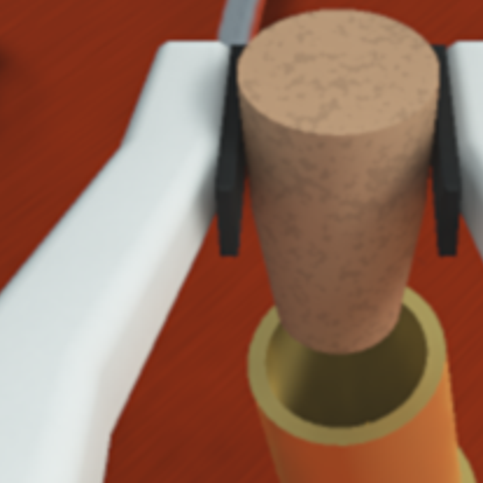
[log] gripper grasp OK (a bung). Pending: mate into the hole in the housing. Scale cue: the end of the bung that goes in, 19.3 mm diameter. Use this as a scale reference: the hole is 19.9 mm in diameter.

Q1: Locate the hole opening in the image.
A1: [346, 354]
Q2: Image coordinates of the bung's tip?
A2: [338, 304]
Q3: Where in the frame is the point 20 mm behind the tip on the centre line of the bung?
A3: [338, 179]
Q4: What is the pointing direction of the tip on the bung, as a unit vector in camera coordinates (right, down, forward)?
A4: [0.00, 0.81, 0.59]
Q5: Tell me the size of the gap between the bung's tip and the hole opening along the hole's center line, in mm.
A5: 8.1
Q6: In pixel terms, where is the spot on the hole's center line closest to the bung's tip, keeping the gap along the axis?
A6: [337, 314]
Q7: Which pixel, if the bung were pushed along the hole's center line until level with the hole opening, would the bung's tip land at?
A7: [346, 343]
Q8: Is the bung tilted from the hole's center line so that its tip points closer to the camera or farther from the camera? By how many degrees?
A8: 4° closer
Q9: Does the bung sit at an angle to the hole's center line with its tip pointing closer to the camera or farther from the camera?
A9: Closer
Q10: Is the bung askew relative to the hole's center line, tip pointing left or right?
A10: Left
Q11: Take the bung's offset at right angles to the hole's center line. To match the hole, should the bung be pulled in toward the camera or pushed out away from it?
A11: Pulled in
